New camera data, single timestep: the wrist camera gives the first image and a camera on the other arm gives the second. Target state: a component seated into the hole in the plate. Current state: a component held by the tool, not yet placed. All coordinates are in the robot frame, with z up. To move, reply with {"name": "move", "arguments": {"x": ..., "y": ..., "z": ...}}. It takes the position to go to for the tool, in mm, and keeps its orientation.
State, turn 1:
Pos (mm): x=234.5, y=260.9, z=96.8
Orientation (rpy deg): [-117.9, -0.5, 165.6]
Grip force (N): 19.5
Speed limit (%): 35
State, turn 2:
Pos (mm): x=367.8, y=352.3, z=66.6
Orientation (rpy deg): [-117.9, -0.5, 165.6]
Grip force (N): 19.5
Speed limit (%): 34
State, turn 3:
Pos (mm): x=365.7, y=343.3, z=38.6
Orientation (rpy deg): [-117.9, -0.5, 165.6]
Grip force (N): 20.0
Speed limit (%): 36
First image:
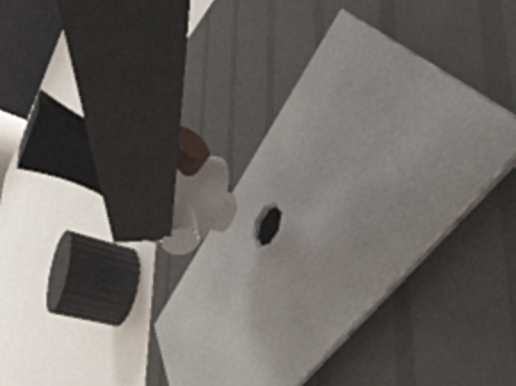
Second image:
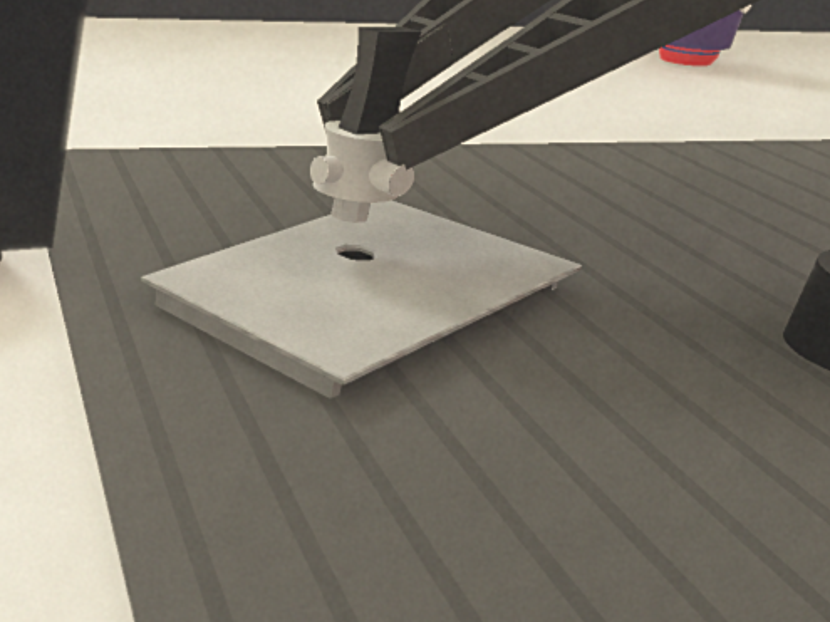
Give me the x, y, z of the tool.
x=365.7, y=343.3, z=38.6
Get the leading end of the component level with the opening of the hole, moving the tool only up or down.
{"name": "move", "arguments": {"x": 365.7, "y": 343.3, "z": 29.0}}
